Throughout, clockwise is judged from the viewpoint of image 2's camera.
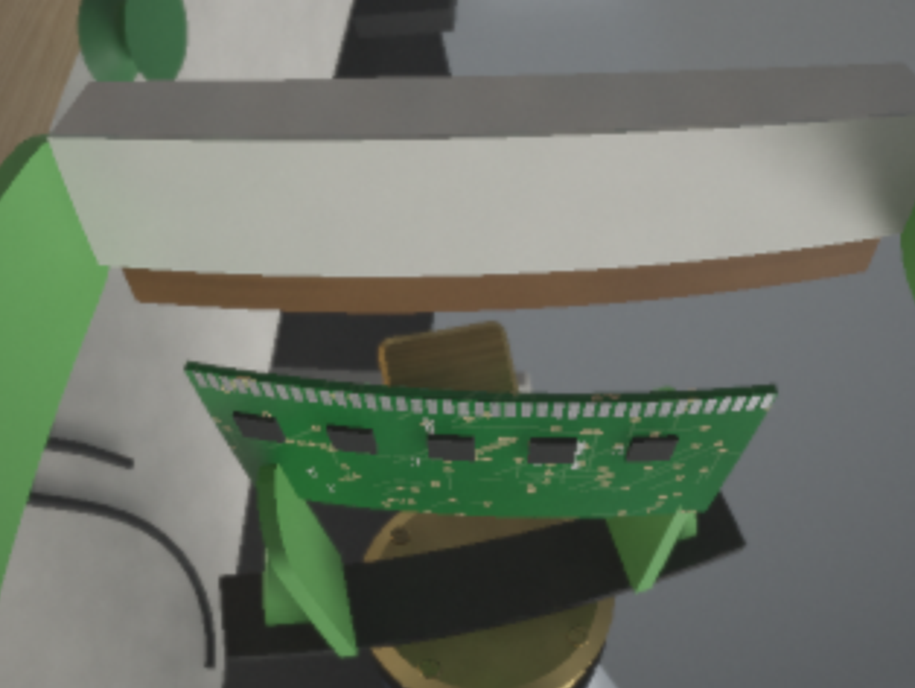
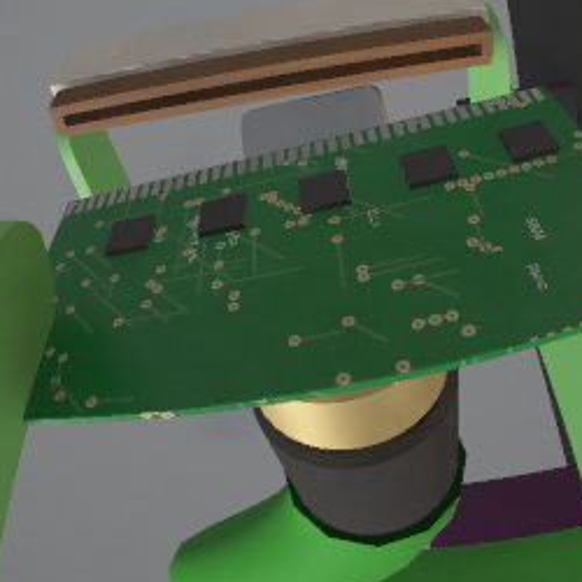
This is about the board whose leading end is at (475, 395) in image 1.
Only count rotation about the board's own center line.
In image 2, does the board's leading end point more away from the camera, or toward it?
away
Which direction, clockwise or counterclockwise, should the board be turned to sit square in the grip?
clockwise
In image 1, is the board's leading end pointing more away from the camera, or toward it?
toward
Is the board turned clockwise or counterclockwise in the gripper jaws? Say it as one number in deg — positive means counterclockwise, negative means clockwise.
16
